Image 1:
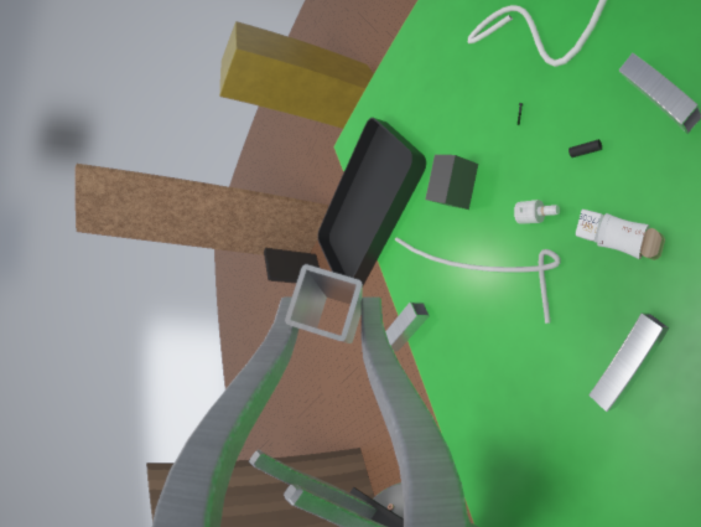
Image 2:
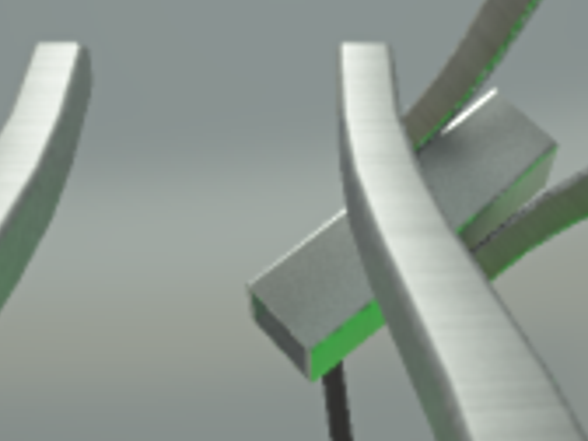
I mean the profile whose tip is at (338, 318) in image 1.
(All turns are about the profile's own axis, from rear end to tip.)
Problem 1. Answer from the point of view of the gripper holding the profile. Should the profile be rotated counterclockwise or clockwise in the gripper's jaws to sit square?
Counterclockwise
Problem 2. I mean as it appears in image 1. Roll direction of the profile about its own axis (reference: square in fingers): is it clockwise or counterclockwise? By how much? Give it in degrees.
Clockwise, 17°
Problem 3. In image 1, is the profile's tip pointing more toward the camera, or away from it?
Away
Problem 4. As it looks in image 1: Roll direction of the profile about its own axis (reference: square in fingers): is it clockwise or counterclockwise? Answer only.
Clockwise
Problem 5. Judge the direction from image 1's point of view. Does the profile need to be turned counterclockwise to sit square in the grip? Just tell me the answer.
Yes
